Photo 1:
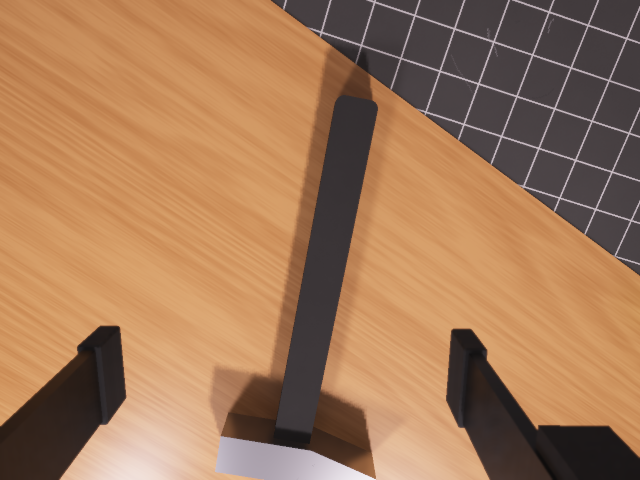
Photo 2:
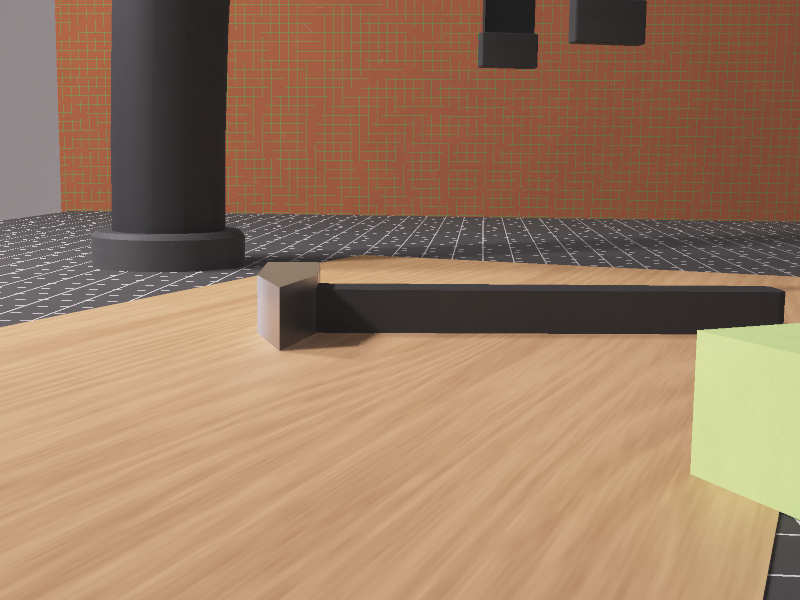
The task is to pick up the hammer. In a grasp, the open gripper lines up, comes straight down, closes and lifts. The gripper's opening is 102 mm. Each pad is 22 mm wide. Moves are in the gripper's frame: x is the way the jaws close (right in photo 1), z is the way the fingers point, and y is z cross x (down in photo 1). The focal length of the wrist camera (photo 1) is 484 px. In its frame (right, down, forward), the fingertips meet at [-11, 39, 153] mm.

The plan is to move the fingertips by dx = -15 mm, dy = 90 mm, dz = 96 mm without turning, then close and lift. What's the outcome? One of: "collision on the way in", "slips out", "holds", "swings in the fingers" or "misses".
holds

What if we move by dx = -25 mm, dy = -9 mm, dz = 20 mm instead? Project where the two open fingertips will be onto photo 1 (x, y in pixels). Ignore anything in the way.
[73, 311] and [364, 314]

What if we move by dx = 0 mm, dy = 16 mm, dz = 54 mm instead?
[176, 338] and [413, 340]

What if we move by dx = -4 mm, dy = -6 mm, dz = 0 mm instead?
[108, 343] and [435, 346]

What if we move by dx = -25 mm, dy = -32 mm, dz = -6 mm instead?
[21, 270] and [375, 273]

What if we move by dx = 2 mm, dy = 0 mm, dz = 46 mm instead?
[172, 309] and [423, 311]

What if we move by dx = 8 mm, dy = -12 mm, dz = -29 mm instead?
[105, 371] and [511, 375]

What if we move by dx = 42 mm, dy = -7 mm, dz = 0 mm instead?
[256, 344] and [583, 347]

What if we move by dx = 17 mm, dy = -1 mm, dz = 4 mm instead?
[179, 354] and [496, 357]
